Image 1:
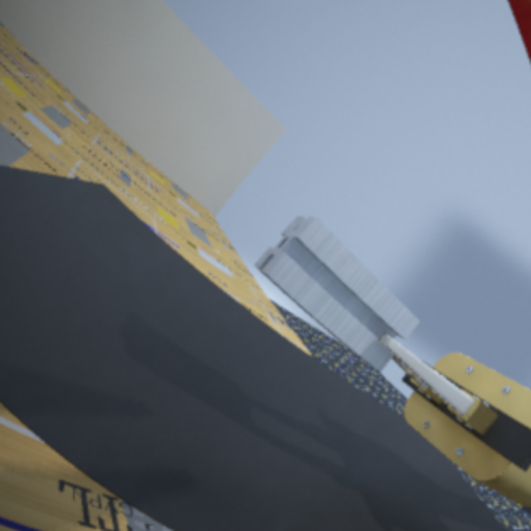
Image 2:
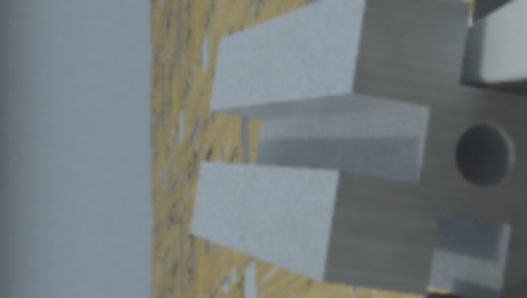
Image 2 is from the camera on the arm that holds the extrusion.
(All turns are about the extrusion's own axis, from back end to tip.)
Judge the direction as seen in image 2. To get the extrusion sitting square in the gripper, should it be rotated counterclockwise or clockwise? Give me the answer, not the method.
counterclockwise
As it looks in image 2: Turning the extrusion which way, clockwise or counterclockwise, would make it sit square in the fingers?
counterclockwise
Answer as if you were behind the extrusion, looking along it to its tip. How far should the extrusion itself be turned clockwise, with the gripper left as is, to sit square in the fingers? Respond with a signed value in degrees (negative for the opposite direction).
-3
